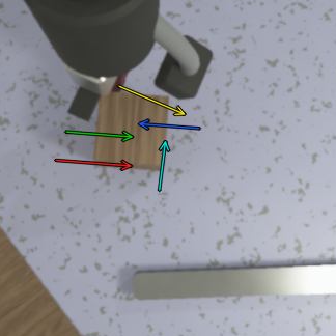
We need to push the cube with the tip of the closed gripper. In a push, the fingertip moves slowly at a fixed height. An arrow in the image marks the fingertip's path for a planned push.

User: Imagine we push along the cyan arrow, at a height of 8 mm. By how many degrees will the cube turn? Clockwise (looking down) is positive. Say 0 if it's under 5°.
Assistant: -44
